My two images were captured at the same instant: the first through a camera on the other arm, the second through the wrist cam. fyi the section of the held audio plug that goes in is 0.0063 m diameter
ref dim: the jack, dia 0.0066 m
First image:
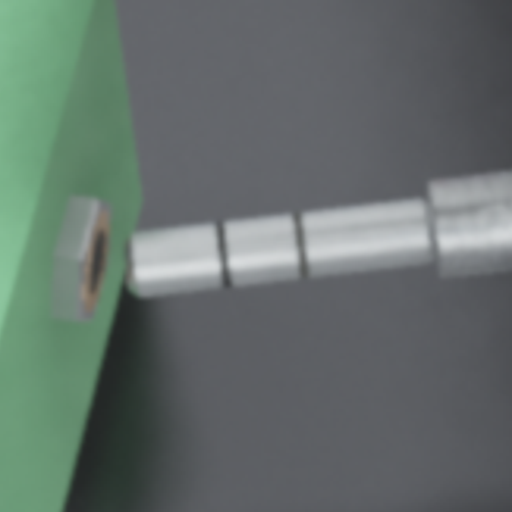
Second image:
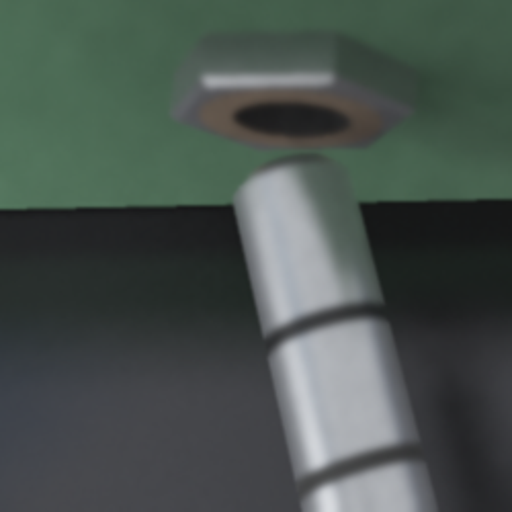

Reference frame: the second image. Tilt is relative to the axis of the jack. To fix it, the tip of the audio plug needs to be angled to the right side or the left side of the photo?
It needs to be angled to the right side.

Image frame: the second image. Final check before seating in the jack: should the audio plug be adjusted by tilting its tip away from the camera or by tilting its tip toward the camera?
It should be adjusted by tilting its tip 6° toward the camera.
